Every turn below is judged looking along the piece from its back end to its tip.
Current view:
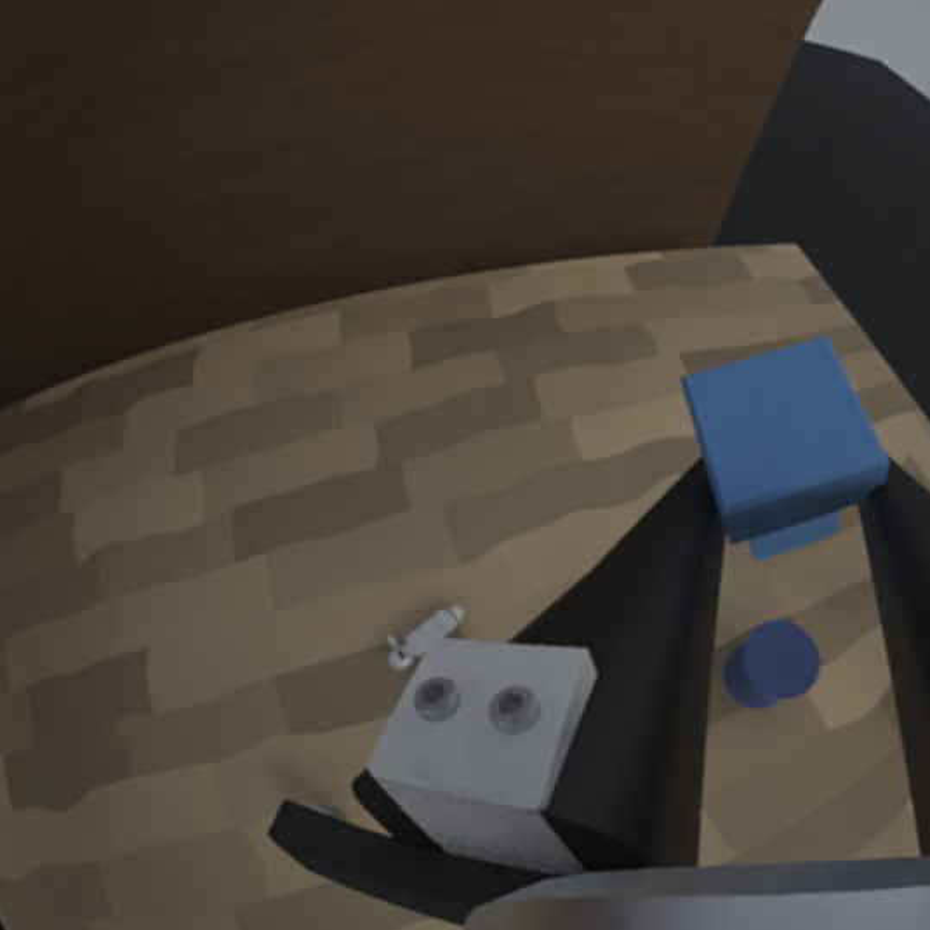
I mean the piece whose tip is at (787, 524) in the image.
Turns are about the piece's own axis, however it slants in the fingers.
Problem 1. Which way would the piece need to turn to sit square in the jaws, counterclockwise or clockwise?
clockwise
